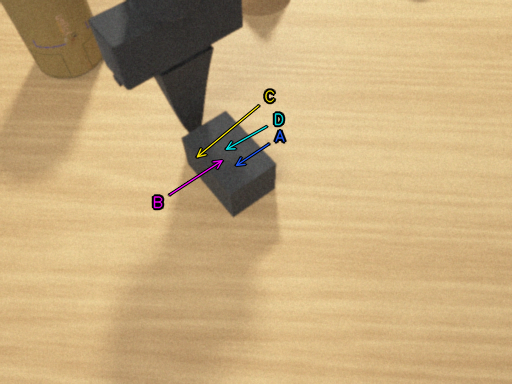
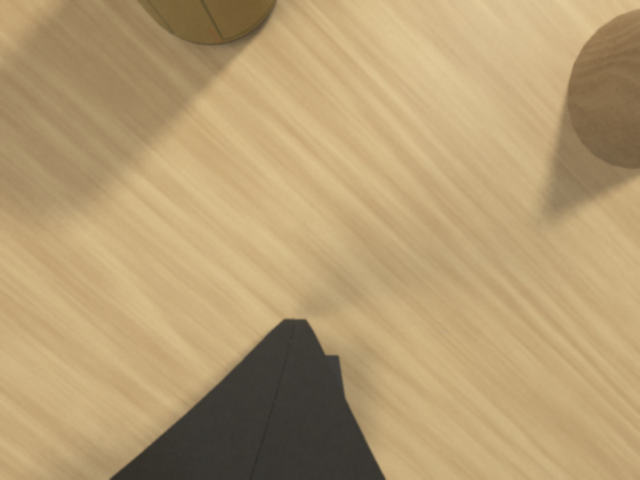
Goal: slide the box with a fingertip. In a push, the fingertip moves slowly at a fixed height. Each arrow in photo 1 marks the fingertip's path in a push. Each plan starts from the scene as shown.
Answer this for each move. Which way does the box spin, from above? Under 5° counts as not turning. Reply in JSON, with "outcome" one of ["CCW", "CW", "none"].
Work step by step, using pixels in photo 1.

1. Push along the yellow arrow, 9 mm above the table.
Center of mass: [229, 163]
Path: [258, 105] to [197, 156]
Looking along the push, its line passes 34 mm right of the center of mass.
Pushing on the right turns it counterclockwise.
Answer: {"outcome": "CCW"}

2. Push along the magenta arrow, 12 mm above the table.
Center of mass: [229, 163]
Path: [169, 194] to [221, 160]
Looking along the push, its line passes 12 mm left of the center of mass.
Pushing on the left turns it clockwise.
Answer: {"outcome": "CW"}
